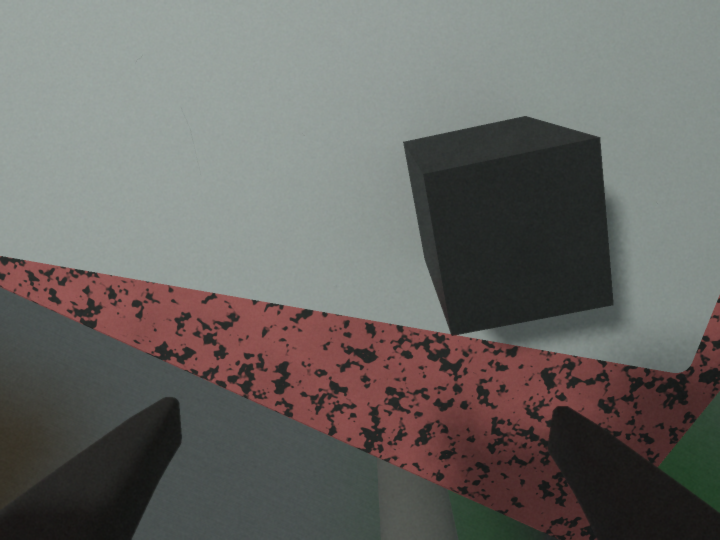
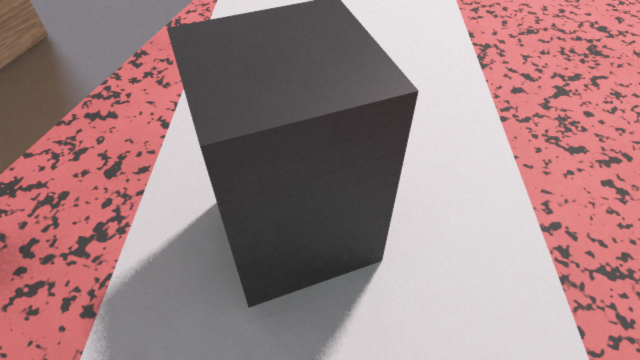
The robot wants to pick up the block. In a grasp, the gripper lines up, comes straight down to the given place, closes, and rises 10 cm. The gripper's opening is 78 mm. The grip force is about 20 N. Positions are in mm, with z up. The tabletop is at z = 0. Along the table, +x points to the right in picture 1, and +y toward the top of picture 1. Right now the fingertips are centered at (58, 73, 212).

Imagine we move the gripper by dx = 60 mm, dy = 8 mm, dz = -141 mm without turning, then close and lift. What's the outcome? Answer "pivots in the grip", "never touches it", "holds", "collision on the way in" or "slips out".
holds
